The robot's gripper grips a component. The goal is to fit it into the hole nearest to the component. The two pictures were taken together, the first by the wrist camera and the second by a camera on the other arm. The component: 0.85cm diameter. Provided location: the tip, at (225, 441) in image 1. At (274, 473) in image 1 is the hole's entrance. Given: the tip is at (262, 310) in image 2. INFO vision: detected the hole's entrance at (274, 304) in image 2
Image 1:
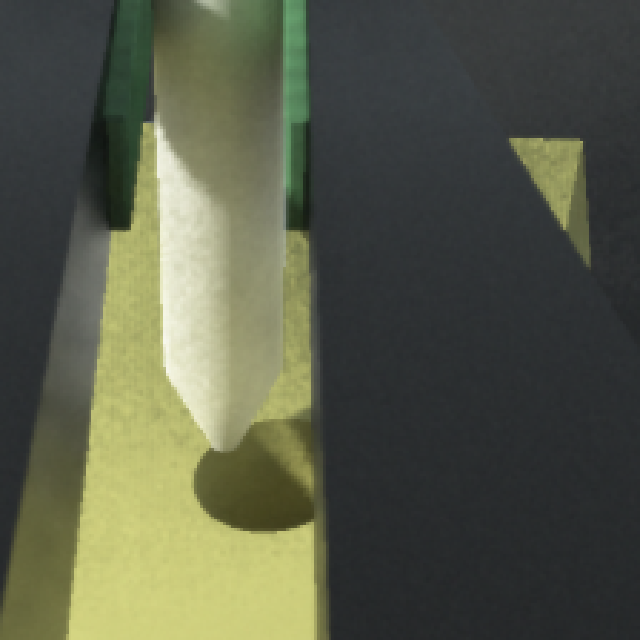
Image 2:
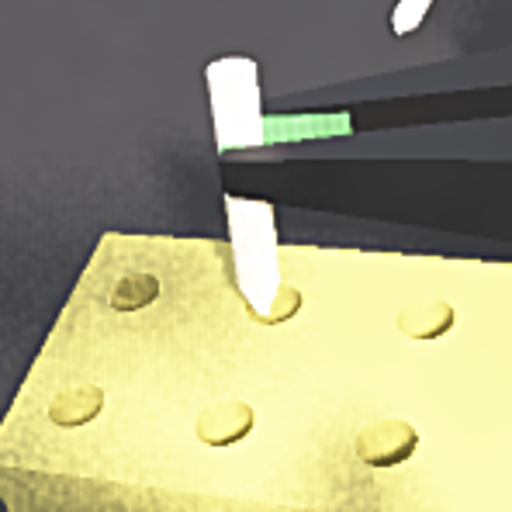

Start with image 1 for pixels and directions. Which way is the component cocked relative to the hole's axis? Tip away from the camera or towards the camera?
away

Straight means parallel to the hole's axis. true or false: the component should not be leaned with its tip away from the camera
true

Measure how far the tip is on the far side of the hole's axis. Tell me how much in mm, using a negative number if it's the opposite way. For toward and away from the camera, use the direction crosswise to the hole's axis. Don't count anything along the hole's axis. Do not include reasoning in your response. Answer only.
2

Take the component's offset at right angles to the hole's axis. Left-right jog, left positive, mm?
-3 mm

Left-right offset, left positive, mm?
3 mm

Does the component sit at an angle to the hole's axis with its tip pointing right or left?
left

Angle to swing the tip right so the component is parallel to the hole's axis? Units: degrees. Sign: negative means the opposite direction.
6
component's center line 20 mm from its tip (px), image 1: (221, 217)
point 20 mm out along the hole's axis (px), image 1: (240, 237)
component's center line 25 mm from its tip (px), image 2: (249, 208)
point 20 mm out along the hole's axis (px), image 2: (255, 231)
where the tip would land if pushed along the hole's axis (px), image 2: (264, 316)
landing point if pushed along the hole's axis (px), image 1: (228, 459)

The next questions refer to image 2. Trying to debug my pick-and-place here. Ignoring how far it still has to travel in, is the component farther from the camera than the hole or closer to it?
Closer
